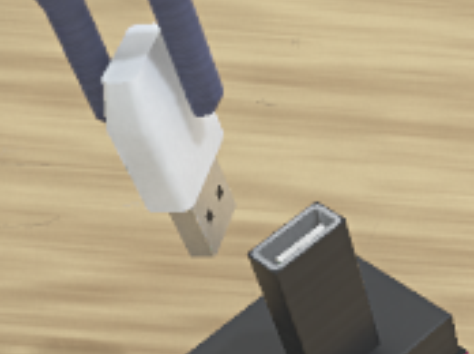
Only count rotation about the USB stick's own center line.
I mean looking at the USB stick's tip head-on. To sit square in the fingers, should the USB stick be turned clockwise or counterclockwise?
clockwise
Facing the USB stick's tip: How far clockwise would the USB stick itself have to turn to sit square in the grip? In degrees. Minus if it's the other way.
12
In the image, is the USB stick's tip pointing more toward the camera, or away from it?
away
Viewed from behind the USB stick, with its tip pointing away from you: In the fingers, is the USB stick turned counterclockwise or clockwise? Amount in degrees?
clockwise, 12 degrees
